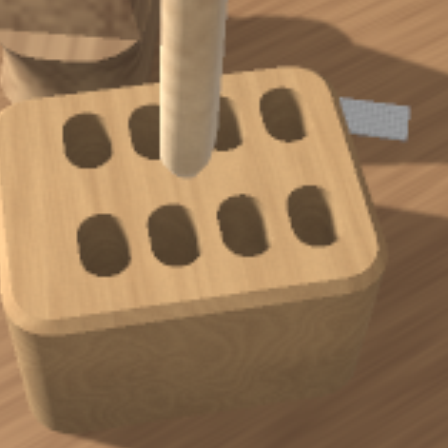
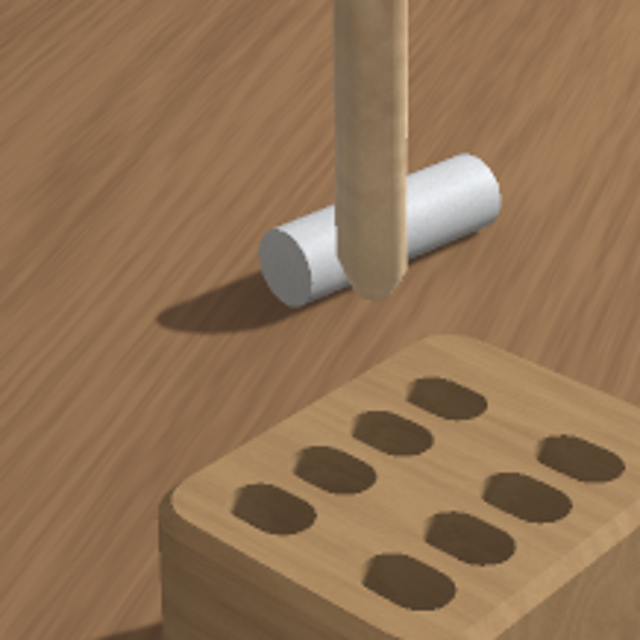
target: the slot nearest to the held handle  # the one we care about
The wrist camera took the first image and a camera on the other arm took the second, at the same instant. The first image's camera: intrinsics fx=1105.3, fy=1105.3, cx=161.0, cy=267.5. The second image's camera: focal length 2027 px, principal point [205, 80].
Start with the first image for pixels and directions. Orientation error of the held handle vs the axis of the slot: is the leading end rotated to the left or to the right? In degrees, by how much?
1° left
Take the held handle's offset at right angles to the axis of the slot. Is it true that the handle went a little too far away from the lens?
No
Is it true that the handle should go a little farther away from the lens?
Yes
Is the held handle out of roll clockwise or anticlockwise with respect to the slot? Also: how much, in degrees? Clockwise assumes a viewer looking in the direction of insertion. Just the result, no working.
24° clockwise
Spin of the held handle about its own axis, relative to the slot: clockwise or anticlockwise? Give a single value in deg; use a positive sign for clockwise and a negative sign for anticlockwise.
24
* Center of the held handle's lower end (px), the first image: [187, 160]
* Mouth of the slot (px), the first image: [174, 234]
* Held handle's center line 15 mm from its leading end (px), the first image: [191, 88]
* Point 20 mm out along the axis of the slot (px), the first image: [174, 157]
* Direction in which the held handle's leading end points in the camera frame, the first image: [-0.01, 0.55, 0.84]
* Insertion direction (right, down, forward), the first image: [0.01, 0.54, 0.84]
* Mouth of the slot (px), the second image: [390, 433]
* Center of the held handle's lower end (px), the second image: [371, 287]
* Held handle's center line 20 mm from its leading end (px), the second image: [370, 146]
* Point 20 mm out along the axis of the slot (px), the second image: [390, 299]
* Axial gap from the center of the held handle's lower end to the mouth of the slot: 22 mm
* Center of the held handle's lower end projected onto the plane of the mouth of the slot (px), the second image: [370, 432]
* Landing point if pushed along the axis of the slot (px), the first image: [186, 243]
